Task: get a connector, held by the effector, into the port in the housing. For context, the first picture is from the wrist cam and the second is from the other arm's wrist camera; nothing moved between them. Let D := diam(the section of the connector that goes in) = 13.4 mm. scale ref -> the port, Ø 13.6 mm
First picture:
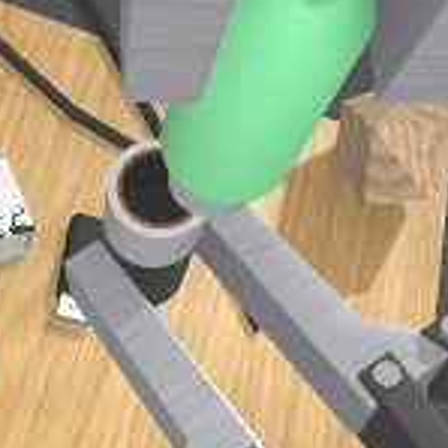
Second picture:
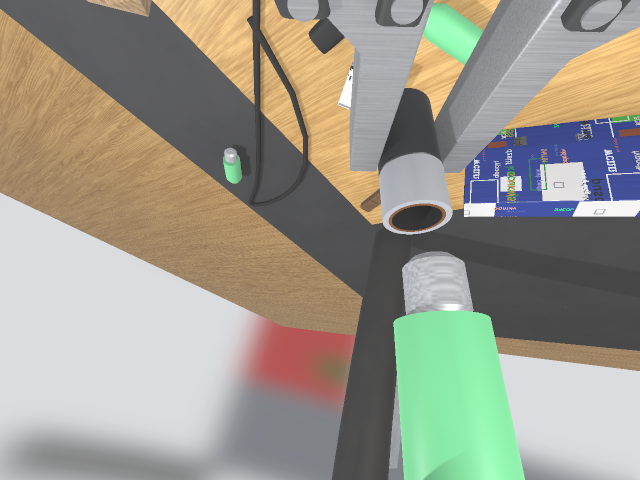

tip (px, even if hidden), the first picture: (209, 183)
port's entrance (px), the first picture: (160, 187)
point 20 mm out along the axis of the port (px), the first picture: (173, 132)
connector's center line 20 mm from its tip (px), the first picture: (236, 120)
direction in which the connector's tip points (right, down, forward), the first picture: [-0.01, 0.27, 0.96]
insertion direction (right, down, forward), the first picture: [0.02, 0.27, 0.96]
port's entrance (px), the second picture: (416, 218)
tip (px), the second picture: (431, 260)
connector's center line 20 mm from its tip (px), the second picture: (444, 352)
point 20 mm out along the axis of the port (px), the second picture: (426, 288)
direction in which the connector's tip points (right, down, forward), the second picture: [0.03, -0.89, 0.45]
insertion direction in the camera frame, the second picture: [0.00, -0.90, 0.43]
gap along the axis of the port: 16.0 mm
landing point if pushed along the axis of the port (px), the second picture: (422, 201)
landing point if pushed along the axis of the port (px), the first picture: (195, 223)
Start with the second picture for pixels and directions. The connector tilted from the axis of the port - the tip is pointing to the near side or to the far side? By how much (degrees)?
1° to the far side
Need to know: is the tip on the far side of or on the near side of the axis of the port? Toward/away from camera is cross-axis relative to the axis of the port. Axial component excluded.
near side
